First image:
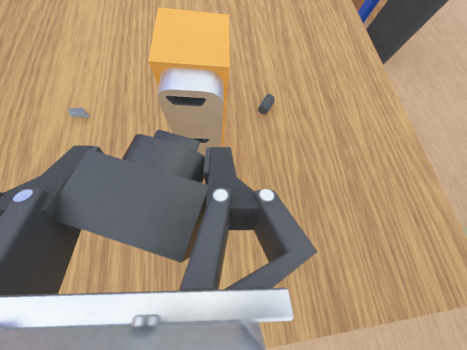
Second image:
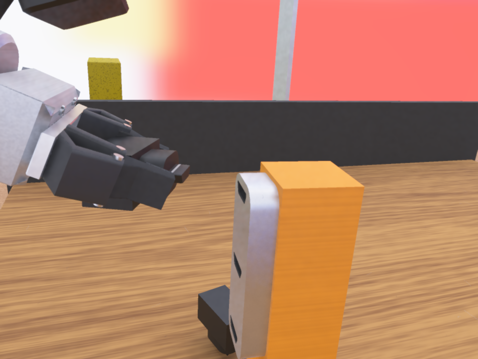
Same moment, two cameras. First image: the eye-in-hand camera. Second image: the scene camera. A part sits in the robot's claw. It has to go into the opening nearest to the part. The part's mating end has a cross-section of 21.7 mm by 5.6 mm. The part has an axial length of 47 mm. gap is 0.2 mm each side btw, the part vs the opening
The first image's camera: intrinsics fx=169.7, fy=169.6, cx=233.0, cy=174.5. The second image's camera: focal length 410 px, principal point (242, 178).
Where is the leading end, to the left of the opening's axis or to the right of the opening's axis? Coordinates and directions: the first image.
left
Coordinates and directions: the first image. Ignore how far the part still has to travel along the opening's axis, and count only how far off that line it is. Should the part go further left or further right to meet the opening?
right
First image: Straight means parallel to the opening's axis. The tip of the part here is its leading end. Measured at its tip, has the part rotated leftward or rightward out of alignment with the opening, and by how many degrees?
Rightward, 17°
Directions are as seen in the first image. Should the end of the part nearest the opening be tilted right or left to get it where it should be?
left
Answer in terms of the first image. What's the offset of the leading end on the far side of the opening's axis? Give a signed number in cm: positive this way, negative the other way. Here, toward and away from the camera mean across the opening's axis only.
-1.17
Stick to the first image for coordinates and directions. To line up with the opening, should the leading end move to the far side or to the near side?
far side
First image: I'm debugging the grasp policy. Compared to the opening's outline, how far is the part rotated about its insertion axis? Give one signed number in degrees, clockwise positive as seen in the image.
-4°
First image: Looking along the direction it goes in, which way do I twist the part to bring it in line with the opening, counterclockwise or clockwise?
Twist it 4° clockwise.
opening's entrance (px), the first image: (186, 101)
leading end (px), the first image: (180, 137)
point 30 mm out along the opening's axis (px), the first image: (182, 146)
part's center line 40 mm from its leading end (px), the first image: (142, 219)
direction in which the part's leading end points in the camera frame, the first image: [0.29, -0.91, 0.31]
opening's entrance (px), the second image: (241, 192)
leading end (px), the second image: (185, 174)
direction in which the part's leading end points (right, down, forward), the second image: [0.99, 0.08, -0.07]
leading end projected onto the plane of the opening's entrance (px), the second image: (243, 173)
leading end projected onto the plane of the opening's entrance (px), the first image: (185, 85)
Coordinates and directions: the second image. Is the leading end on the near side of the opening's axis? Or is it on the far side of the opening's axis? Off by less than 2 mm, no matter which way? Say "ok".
near side
